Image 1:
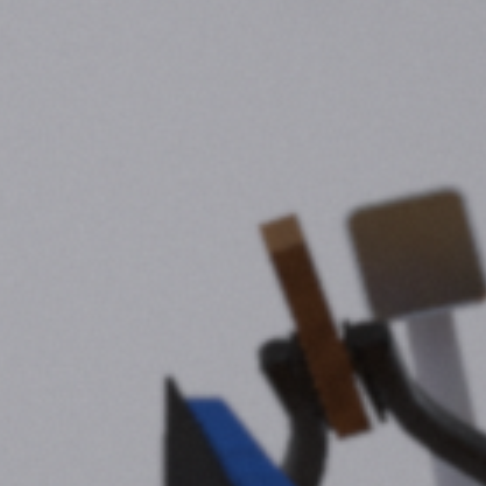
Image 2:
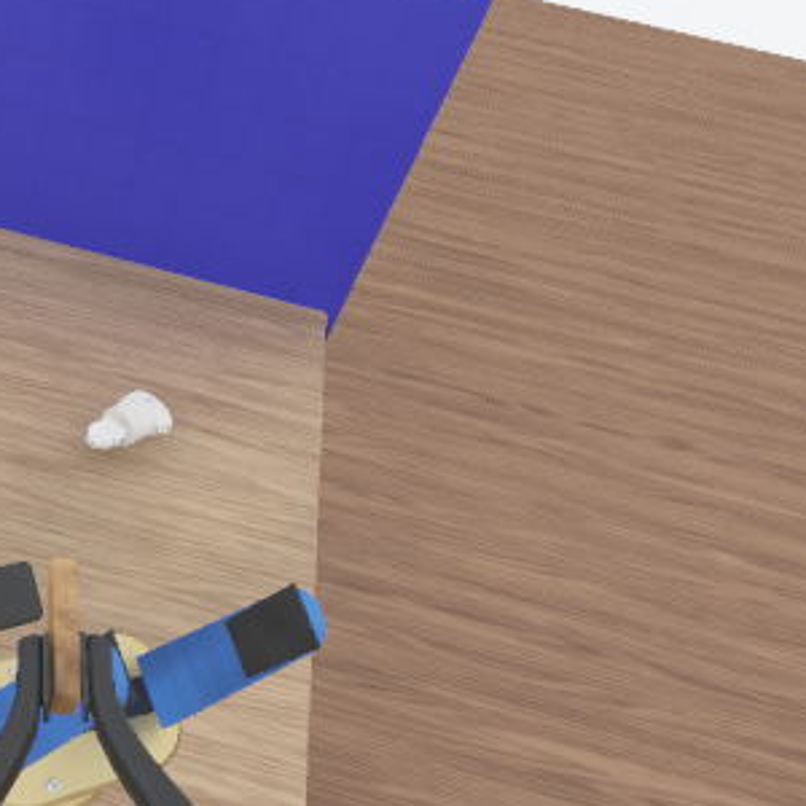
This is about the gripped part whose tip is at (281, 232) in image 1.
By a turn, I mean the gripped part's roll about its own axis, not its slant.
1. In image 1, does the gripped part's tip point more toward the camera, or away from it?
Toward
